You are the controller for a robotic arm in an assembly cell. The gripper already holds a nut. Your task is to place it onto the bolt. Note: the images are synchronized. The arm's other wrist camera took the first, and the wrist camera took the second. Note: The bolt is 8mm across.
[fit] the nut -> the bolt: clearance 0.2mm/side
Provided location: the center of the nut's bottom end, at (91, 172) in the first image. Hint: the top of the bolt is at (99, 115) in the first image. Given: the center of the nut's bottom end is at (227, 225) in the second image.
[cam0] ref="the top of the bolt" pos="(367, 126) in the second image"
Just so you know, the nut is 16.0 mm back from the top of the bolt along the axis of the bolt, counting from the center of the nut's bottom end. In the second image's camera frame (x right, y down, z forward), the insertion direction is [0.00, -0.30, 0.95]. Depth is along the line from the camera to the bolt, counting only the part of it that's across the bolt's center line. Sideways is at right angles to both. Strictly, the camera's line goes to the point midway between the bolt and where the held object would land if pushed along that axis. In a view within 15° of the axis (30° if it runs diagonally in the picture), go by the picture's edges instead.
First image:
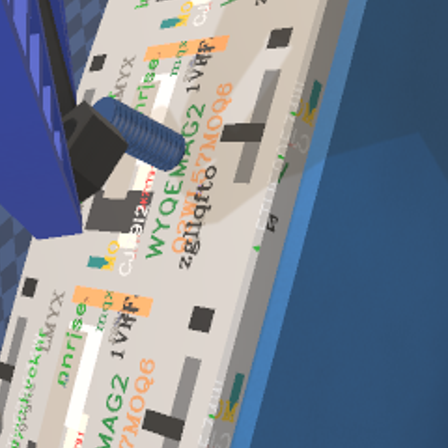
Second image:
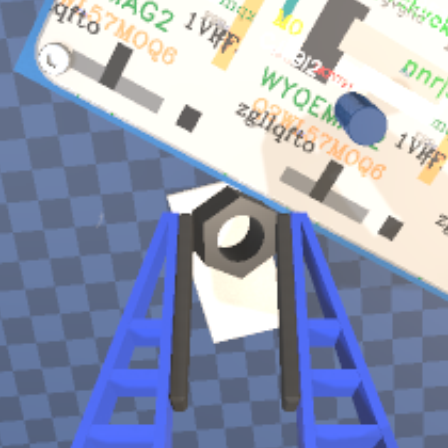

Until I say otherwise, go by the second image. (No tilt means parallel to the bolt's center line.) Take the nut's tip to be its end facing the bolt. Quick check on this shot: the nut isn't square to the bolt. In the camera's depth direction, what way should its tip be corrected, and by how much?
Away from the camera, 8°
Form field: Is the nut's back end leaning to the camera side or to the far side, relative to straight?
The back end leans 8° to the far side.
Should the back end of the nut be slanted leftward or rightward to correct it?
It should be slanted leftward.
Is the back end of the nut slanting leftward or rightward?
It slants rightward.
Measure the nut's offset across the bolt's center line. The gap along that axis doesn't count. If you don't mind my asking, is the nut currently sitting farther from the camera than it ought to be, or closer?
farther
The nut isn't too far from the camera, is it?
Yes, it is.
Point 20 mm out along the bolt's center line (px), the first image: (8, 70)
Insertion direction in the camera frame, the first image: [0.63, 0.15, 0.77]
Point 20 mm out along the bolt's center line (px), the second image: (391, 152)
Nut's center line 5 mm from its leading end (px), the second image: (237, 235)
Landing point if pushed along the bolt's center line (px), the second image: (228, 196)
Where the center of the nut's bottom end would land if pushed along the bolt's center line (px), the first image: (172, 208)
